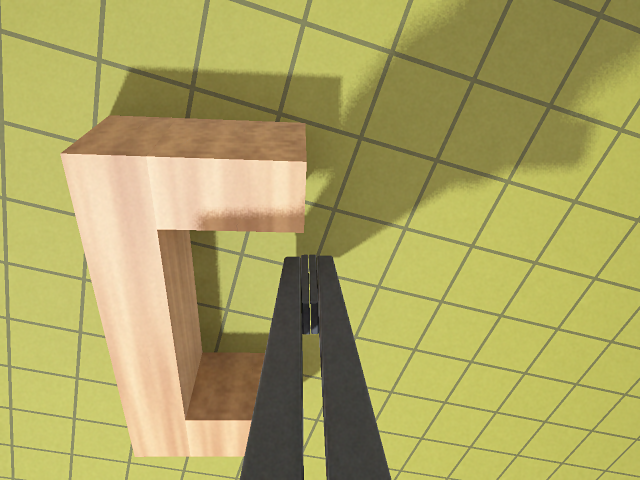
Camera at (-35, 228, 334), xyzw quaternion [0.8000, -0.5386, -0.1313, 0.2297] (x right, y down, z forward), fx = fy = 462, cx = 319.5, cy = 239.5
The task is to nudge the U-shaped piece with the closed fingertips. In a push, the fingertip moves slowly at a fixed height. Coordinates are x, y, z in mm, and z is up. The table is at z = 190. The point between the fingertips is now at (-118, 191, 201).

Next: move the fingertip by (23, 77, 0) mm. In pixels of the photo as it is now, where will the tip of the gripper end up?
(90, 127)

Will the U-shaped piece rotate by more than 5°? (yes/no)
yes
